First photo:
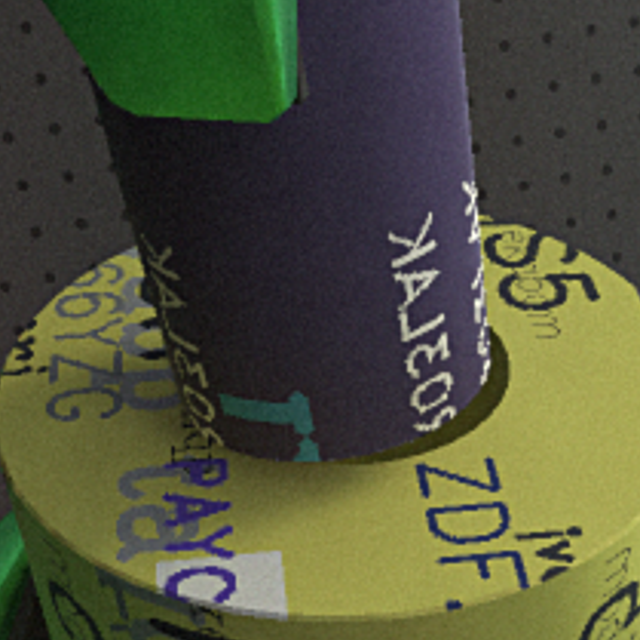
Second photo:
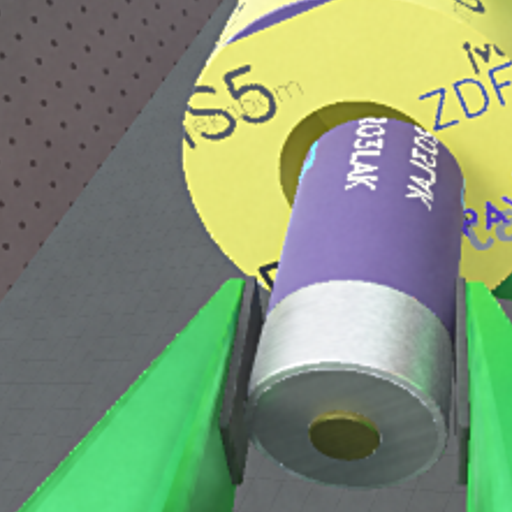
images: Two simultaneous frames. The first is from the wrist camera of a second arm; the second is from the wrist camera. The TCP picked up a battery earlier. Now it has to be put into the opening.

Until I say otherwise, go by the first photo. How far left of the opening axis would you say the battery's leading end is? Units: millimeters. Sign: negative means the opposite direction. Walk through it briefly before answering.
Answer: Tip at (336, 372), opening at (353, 365)
Gap along the axis ≈ 1.5 mm
Pushed straight in, it lands at (337, 387)
Its miss has a component of 17.8 px left
Scale that way ≈ 11.79 px/mm
Offset = 17.8 / 11.79 = 1.5 mm
Answer: 1.5
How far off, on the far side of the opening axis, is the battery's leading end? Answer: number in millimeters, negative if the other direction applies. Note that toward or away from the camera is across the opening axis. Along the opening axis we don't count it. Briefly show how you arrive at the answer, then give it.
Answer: The first photo: tip at (336, 372), opening at (353, 365)
The second photo: tip at (383, 186), opening at (363, 178)
Let g be the gap along the axis, d the offset away from the first photo's camera, and s the offset to the right in the first photo
s ≈ -1.5 mm
In the first photo it looks -0.5 mm out along the axis: 0.82 g + 0.57 d = -0.5
In the second photo it looks 3.4 mm across the axis (right is positive): -0.85 d - 0.53 s = 3.4
Solving: g = 1.5 mm, d = -3.1 mm
Answer: -3.1
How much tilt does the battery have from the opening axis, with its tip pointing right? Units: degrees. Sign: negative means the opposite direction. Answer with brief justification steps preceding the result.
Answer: Tip at (336, 372)
20 mm back along its center line: (292, 136)
If it were straight, that would be at (322, 140)
The difference has a component of 29.7 px left
At about 13.81 px/mm, that's 29.7 / 13.81 = 2.2 mm
Its tail end leans asin(2.2 / 20) = 6° that way, so its tip points right
Answer: 6
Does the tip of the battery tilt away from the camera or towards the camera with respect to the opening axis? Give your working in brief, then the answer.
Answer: If it were straight, the battery would be seen about 55° from end-on
It's seen about 58° from end-on
Its tail end leans 58 - 55 = 3° away from the camera, so its tip points towards the camera
Answer: towards
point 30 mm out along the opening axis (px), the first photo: (336, 2)
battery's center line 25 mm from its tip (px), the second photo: (366, 295)
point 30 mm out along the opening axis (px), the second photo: (340, 290)
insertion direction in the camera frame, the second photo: [0.04, -0.66, 0.75]
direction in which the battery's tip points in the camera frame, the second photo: [0.05, -0.75, 0.67]
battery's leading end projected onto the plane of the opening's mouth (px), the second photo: (384, 181)
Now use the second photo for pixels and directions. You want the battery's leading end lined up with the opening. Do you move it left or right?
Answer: left
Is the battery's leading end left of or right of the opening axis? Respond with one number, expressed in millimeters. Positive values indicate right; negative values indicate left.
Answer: 3.4
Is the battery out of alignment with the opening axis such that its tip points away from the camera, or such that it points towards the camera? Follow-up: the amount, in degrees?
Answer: towards, 7 degrees
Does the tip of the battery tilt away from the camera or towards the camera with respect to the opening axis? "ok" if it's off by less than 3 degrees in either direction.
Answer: towards
